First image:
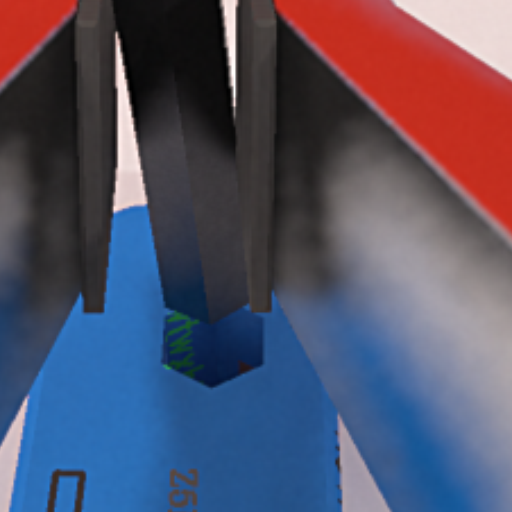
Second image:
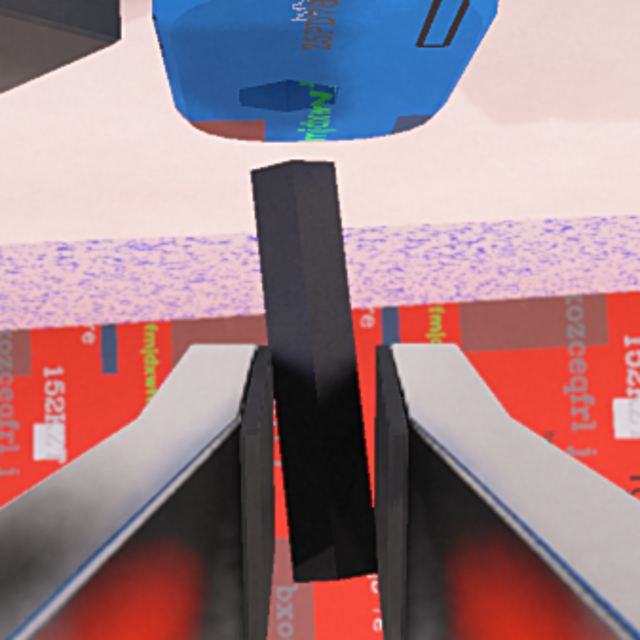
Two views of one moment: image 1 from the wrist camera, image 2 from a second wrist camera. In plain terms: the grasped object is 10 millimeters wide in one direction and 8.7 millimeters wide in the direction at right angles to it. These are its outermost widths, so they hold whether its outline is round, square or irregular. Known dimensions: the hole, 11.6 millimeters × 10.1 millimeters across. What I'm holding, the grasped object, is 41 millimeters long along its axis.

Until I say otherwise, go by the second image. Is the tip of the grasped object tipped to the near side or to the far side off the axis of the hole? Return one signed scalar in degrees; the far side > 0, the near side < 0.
+1
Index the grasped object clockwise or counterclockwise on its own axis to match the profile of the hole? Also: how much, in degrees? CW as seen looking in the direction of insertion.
3° clockwise
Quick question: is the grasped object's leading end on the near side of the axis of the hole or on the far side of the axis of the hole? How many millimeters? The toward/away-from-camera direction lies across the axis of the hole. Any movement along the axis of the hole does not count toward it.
0.6 mm to the far side
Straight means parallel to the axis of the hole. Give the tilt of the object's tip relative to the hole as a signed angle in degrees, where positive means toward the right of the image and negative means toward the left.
-4°
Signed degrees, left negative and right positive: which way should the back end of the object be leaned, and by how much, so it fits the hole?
-4°
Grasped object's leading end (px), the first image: [209, 283]
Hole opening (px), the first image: [213, 340]
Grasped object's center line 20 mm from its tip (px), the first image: [188, 135]
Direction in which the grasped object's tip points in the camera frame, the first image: [0.10, 0.81, 0.58]
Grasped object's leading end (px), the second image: [293, 171]
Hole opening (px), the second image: [288, 96]
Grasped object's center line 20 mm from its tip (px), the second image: [313, 363]
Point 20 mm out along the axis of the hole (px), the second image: [295, 289]
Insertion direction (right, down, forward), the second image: [-0.04, -1.00, 0.07]
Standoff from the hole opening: 7.7 mm
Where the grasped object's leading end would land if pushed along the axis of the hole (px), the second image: [290, 98]
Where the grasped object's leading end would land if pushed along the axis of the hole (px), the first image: [211, 335]
